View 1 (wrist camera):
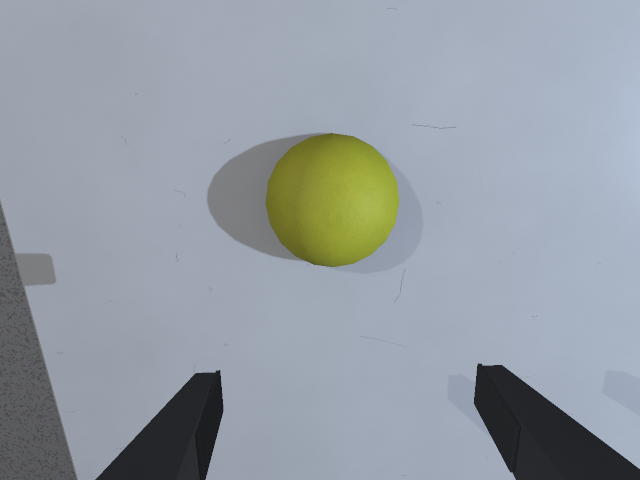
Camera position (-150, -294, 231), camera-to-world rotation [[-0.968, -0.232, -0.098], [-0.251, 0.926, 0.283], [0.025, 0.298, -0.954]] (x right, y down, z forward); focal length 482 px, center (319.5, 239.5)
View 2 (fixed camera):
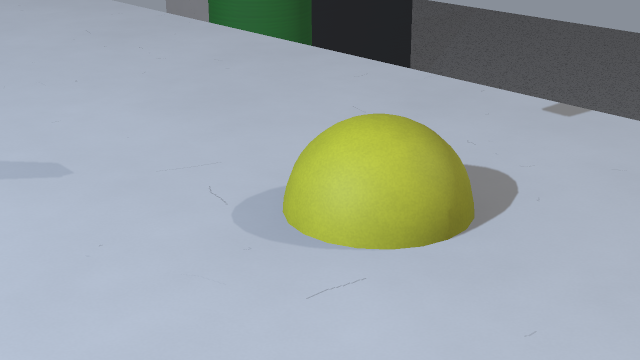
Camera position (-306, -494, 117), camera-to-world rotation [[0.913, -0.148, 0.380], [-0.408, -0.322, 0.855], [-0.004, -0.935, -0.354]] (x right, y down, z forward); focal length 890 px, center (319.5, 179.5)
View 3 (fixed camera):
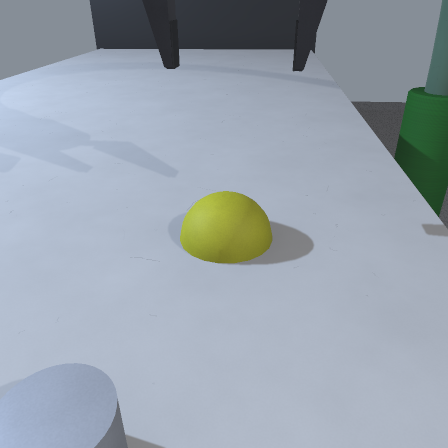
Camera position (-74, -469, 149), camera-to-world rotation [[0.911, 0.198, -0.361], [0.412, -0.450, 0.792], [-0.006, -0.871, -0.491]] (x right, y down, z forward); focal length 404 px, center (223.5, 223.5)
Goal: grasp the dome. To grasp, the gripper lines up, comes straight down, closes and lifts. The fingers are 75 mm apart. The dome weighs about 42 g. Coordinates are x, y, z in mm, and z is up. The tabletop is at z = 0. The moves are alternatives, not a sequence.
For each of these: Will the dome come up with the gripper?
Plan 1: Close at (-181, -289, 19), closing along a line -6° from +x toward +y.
No.
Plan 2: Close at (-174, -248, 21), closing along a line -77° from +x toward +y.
No.
